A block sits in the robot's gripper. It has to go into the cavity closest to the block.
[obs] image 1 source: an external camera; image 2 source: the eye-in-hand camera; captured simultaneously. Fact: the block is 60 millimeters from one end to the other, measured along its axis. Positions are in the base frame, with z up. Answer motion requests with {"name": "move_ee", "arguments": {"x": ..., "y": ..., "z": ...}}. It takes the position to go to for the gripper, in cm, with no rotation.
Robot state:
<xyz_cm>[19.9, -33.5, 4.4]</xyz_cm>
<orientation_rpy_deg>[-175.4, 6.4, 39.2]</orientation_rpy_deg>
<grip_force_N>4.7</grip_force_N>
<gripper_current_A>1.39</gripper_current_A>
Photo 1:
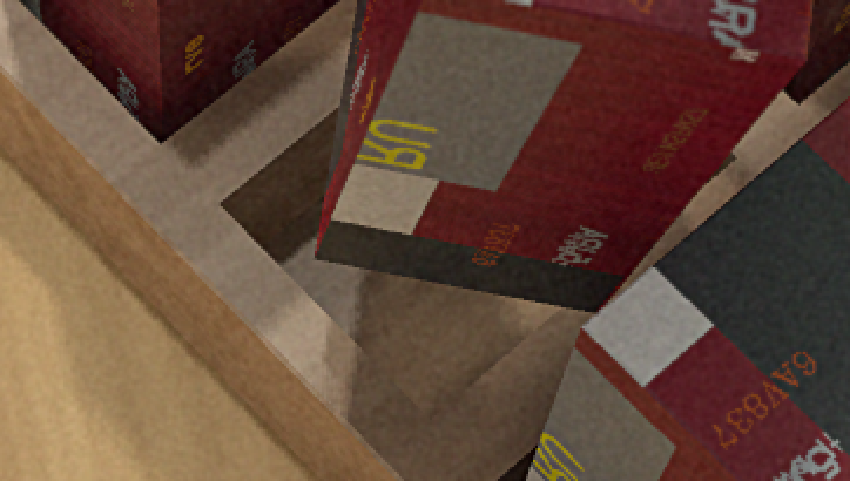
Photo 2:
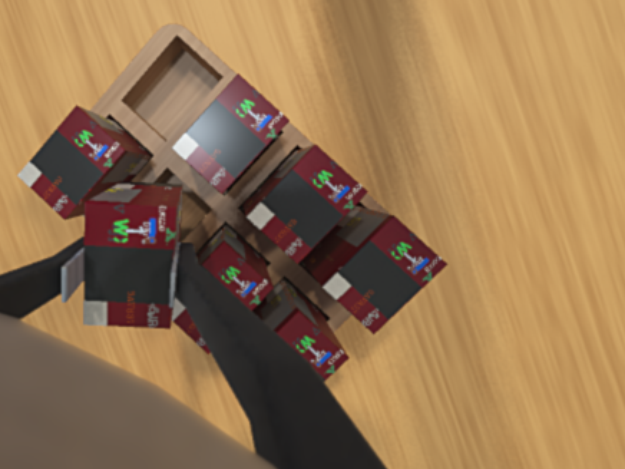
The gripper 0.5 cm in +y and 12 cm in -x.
{"name": "move_ee", "arguments": {"x": 7.9, "y": -33.0, "z": 4.4}}

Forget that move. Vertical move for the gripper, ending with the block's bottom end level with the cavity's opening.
{"name": "move_ee", "arguments": {"x": 19.9, "y": -33.5, "z": 2.5}}
